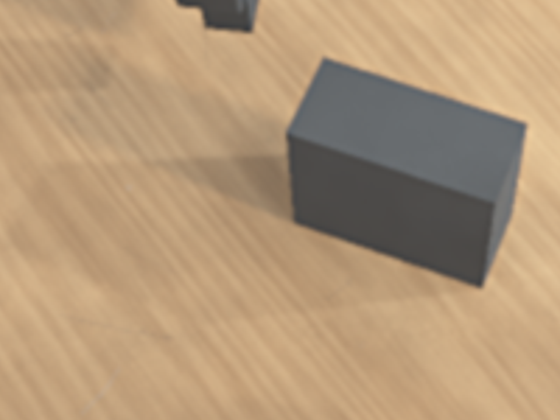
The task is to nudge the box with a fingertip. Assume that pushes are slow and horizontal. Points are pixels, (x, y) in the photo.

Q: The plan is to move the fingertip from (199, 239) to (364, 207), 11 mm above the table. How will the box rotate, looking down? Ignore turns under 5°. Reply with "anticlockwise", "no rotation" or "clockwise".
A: clockwise
